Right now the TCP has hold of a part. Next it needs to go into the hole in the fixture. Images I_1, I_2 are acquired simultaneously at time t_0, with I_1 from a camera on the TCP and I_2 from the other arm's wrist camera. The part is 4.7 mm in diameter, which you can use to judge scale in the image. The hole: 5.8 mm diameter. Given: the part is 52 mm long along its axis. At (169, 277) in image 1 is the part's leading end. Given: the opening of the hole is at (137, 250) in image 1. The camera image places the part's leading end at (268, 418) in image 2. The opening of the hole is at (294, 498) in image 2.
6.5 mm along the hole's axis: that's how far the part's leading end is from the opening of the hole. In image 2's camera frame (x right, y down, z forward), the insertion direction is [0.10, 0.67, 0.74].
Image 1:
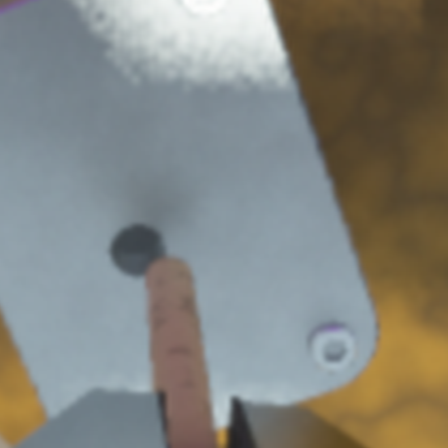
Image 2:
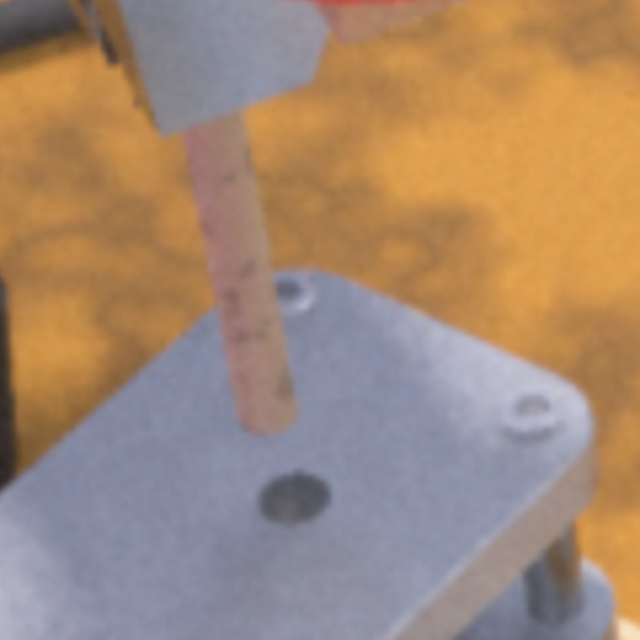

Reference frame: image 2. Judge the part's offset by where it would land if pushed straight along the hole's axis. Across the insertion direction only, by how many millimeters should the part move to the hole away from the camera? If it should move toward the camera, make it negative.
-2.6 mm
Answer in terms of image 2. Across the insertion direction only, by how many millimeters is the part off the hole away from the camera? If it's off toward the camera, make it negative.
+2.6 mm
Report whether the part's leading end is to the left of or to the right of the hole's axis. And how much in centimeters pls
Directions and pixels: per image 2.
0.08 cm left
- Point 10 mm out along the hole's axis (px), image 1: (143, 289)
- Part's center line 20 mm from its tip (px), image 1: (178, 366)
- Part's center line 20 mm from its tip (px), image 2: (233, 229)
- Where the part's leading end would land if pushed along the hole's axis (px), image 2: (280, 477)
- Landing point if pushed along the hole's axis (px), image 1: (164, 252)
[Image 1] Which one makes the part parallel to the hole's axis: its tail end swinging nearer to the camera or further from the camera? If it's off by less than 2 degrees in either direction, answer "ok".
ok
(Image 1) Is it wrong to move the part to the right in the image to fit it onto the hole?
Yes
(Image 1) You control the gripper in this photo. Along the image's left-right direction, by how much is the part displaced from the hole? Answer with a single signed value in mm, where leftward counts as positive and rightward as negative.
-2.7 mm
